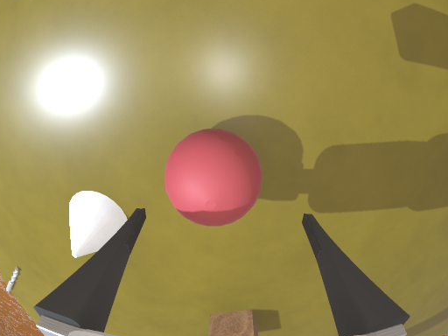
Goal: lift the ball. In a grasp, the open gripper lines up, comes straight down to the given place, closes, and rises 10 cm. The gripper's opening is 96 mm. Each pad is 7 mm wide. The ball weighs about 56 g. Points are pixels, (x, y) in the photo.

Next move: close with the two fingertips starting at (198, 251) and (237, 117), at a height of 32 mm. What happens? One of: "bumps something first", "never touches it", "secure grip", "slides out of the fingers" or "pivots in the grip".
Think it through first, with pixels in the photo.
Way in: clear.
The fingers overlap it by 25 mm from their tips.
Width at the pads: 54 mm
Once gripped, the pads press on it about 10° from head-on.
Weight: about 56 g
Center of mass: (213, 177), 4 mm horizontally from the middle of where it's gripped
The pads can hold that.
Answer: secure grip
